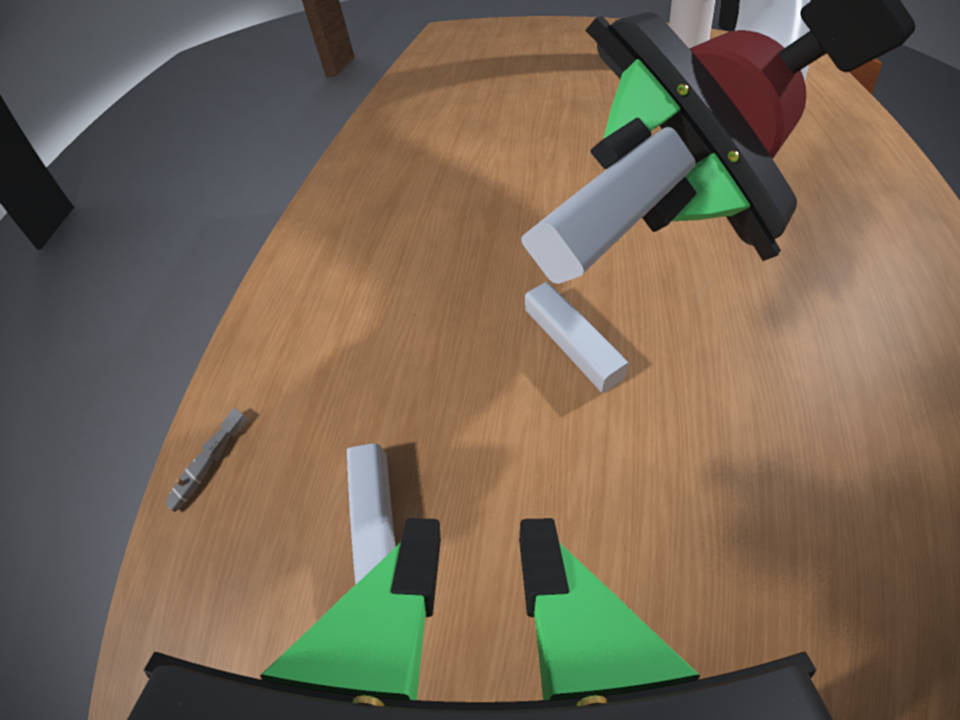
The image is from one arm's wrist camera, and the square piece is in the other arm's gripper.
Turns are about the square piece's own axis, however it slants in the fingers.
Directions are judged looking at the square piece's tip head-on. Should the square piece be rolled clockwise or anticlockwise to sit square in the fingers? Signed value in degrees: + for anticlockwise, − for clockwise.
5
